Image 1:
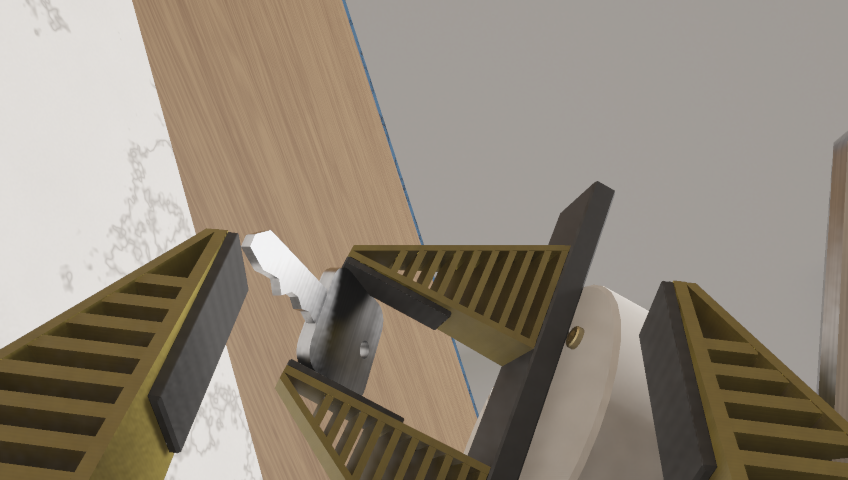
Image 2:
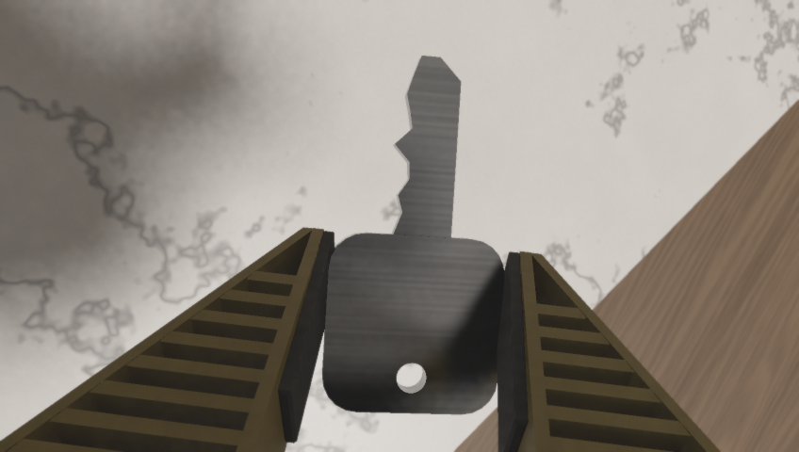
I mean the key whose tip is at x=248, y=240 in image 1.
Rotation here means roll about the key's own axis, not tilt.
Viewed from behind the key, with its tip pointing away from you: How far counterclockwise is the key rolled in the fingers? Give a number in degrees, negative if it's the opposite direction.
-10
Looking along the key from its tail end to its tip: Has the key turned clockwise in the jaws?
Yes
